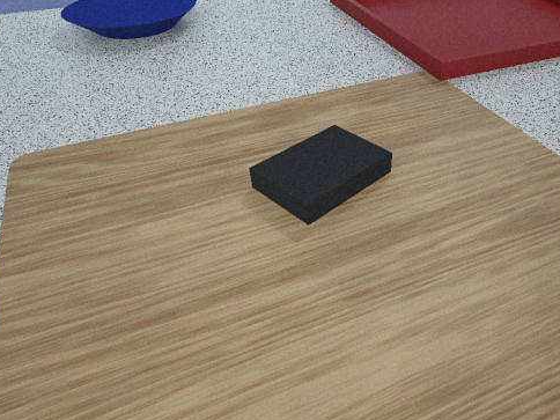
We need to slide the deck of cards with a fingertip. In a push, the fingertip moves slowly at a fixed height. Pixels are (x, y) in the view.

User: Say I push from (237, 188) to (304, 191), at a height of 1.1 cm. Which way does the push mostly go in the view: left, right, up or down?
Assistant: right

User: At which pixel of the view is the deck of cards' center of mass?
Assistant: (322, 169)

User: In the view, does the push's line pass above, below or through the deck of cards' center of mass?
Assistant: Below it

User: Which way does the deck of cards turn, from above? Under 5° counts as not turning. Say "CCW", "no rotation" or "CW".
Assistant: CCW
